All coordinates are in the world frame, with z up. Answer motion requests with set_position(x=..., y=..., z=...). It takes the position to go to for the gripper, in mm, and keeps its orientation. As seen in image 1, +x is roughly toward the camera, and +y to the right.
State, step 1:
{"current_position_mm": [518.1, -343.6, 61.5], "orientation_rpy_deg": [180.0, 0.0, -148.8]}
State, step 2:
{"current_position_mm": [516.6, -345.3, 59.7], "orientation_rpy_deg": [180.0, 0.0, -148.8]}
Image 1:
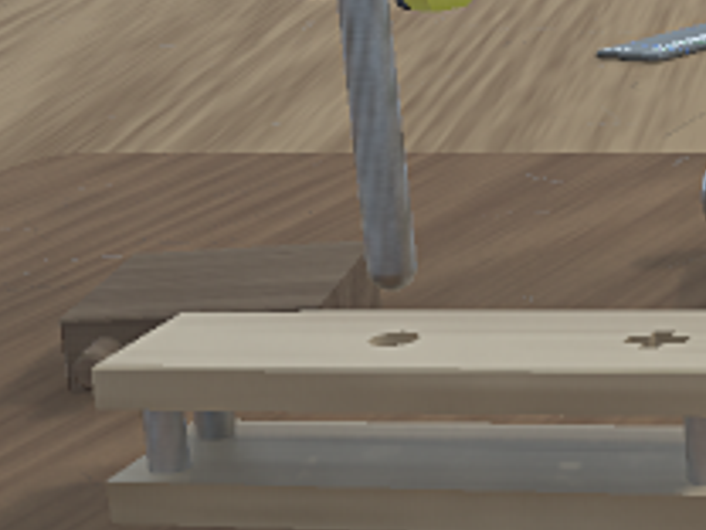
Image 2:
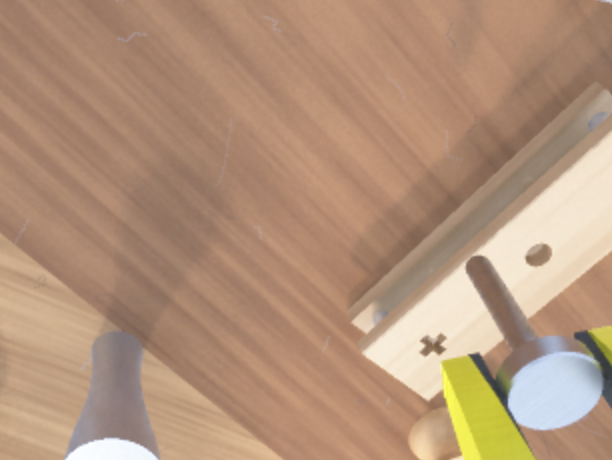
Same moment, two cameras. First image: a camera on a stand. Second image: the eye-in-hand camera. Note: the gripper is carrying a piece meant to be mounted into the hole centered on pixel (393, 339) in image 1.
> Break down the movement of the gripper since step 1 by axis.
[-1.5, -1.7, -1.8]
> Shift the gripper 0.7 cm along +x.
set_position(x=523.6, y=-345.3, z=59.7)
